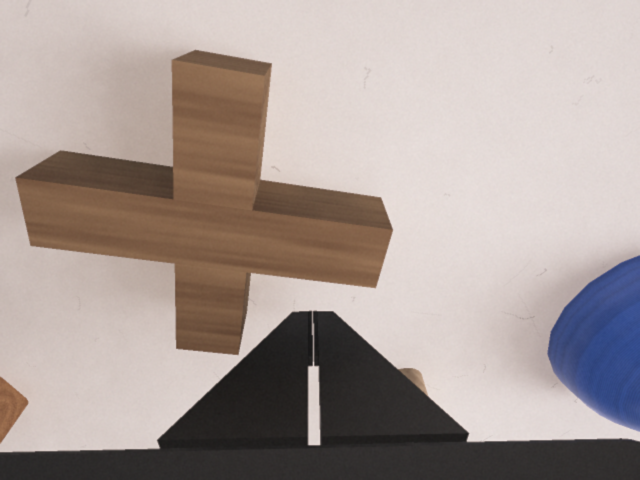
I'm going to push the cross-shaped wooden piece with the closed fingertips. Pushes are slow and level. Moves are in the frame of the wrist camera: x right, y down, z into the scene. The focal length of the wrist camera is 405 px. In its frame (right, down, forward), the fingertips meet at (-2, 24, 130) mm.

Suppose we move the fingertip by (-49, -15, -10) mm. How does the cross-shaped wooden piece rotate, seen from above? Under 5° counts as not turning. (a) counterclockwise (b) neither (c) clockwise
c
